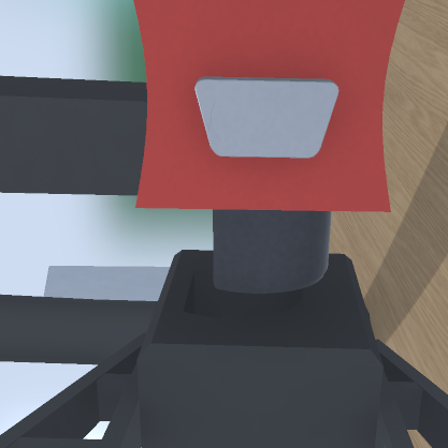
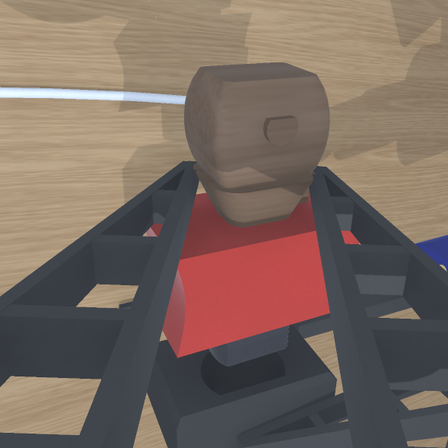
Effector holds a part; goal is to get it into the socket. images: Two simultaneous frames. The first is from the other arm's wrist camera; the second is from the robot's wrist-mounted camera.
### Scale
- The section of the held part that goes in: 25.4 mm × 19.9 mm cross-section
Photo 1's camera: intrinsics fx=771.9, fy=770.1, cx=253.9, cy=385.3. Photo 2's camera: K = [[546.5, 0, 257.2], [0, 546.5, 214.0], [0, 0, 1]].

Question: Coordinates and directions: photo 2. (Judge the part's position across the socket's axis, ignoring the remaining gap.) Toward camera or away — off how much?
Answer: 5.3 mm away from the camera.
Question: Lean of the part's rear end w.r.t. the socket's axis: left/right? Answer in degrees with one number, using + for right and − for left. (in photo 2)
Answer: 0
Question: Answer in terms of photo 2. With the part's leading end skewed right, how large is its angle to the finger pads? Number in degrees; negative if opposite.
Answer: 0
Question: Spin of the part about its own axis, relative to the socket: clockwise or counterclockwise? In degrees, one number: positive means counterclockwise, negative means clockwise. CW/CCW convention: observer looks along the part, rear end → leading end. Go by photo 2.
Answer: 2
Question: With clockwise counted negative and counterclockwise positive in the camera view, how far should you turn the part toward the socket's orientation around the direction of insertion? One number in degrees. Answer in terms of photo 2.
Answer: -2°
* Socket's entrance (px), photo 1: [231, 290]
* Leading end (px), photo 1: [255, 269]
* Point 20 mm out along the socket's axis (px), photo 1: [232, 181]
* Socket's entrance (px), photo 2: [243, 368]
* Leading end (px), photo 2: [247, 344]
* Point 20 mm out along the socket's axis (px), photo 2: [244, 316]
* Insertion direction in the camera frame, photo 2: [-0.04, 0.90, 0.44]
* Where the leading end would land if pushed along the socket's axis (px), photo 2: [247, 357]
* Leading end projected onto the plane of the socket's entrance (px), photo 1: [254, 297]
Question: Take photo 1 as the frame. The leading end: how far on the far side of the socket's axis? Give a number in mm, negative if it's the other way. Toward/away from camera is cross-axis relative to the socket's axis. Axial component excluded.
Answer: -3.3
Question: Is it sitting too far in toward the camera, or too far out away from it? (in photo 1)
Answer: Too far in toward the camera
